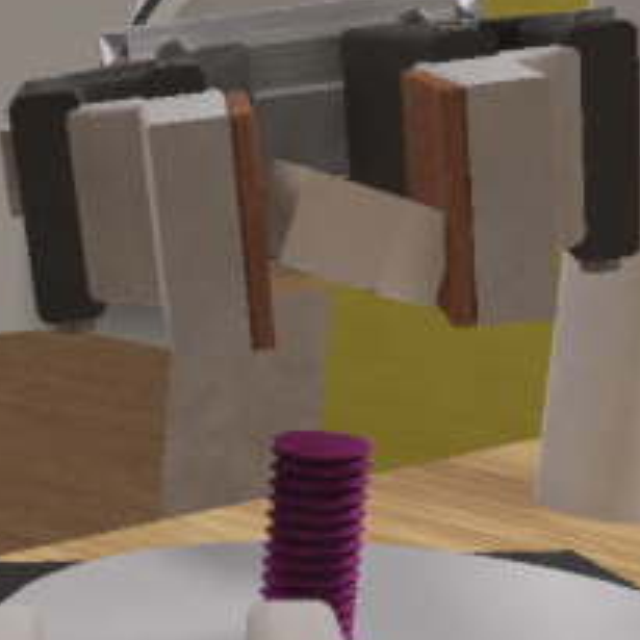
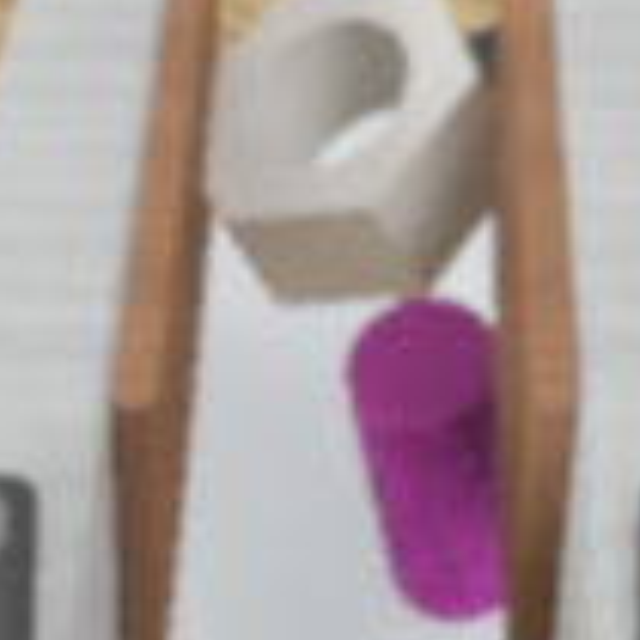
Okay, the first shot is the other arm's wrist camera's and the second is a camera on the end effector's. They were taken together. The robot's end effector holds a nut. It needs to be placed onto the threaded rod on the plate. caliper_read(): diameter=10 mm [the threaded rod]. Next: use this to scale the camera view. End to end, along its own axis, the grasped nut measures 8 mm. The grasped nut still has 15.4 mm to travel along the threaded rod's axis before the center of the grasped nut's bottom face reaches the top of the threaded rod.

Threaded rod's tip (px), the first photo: (322, 440)
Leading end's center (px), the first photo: (338, 278)
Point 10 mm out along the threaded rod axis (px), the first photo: (332, 336)
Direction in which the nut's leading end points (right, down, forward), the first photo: [-0.29, 0.92, 0.27]
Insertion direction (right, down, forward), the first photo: [-0.06, 0.94, 0.33]
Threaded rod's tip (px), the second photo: (420, 355)
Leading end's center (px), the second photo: (383, 182)
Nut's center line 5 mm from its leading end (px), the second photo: (349, 130)
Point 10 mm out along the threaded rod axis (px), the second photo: (397, 245)
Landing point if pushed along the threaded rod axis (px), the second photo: (419, 356)
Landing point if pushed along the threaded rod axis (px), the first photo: (323, 440)
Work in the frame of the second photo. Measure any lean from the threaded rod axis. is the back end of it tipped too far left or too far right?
left
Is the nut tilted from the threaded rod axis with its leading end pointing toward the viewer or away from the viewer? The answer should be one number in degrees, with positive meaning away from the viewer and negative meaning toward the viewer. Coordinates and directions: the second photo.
1
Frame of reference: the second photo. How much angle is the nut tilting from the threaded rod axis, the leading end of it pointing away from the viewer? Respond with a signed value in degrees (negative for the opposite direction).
1
